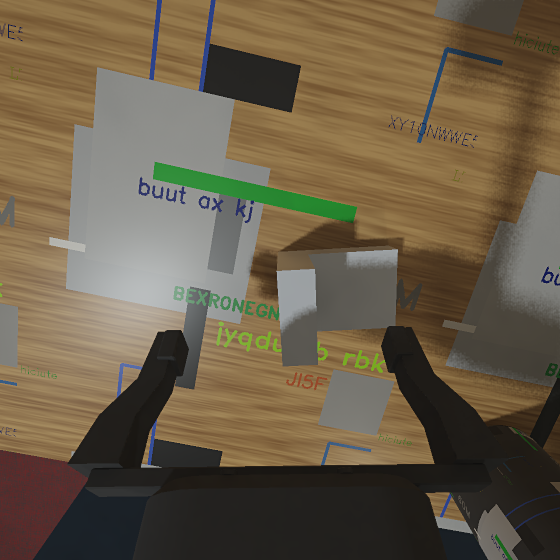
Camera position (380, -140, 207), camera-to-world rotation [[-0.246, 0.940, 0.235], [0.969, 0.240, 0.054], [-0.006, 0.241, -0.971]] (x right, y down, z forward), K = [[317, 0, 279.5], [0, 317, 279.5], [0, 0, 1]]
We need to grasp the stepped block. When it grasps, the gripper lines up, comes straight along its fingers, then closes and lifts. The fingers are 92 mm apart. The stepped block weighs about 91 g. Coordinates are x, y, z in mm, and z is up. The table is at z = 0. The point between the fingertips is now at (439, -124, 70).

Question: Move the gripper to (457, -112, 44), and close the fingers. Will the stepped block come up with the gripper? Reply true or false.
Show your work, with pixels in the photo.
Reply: Open fingertips: (214, 352) and (378, 350)
Their height above the table: 44 mm
Way in: clear.
The fingers overlap it by 13 mm from their tips.
Width at the pads: 18 mm
Once gripped, the pads press on it head-on.
Weight: about 91 g
Center of mass: (322, 295)
The pads can hold that.
Answer: true

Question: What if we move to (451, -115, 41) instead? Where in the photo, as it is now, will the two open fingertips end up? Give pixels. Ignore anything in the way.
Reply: (212, 339) and (374, 336)

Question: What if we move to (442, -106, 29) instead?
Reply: (234, 321) and (388, 319)

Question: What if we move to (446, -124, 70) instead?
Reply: (183, 353) and (378, 349)

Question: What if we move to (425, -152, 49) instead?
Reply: (148, 284) and (326, 281)
